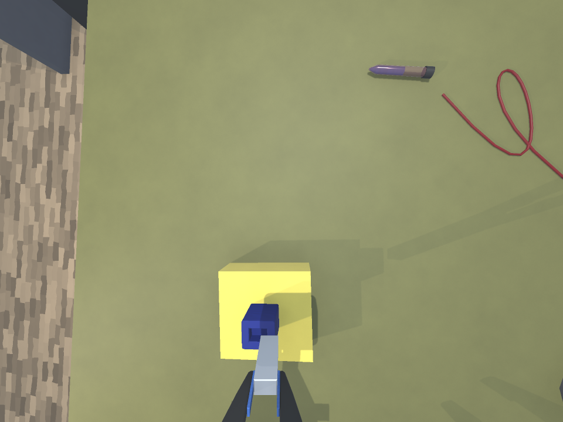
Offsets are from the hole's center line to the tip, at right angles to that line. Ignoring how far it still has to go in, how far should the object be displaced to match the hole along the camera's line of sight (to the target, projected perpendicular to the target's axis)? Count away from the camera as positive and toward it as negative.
+3.5 mm
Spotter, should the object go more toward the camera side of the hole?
No
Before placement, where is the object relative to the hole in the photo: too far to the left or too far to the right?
It's too far to the right.
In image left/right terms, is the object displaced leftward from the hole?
No
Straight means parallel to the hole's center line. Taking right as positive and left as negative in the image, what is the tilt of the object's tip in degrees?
-5°
